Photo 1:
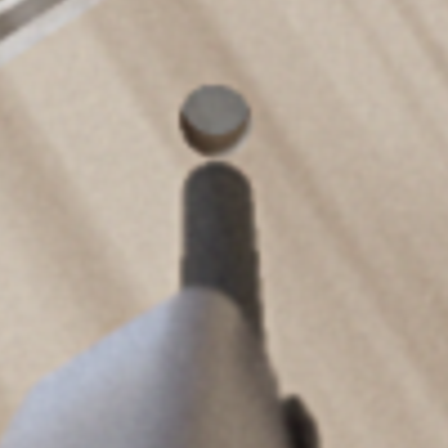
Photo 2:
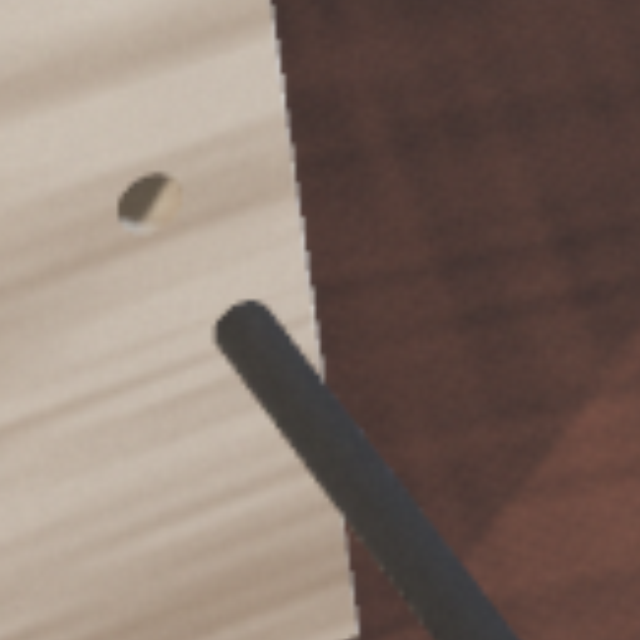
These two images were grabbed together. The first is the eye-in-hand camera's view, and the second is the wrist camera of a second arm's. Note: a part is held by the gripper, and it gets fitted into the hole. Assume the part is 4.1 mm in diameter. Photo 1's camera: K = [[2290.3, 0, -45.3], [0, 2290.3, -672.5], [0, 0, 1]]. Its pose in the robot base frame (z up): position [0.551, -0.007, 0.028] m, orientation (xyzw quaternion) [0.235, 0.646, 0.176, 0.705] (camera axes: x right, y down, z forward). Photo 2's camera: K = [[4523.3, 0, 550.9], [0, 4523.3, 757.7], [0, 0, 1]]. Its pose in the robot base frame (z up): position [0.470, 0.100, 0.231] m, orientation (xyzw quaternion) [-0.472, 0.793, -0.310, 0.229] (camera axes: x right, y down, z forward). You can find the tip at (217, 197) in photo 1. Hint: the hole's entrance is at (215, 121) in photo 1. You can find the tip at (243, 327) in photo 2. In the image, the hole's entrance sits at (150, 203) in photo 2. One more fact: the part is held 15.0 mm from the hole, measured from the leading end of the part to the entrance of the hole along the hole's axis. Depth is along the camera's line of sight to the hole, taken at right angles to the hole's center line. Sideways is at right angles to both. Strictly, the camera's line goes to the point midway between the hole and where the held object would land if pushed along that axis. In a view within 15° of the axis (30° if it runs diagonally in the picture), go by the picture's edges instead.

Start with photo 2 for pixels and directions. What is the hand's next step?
It's lined up and straight, so slide it straight in.

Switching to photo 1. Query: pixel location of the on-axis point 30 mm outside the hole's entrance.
(221, 294)

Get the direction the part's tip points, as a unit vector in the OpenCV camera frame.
[0.10, 0.06, 0.99]

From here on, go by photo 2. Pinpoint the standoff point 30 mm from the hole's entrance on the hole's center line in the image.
(341, 460)

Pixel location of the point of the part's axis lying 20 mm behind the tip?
(377, 507)

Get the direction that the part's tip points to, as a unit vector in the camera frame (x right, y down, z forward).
[-0.45, -0.61, 0.65]

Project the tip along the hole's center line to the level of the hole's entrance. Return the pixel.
(150, 203)

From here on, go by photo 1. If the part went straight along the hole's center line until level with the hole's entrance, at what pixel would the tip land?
(214, 120)
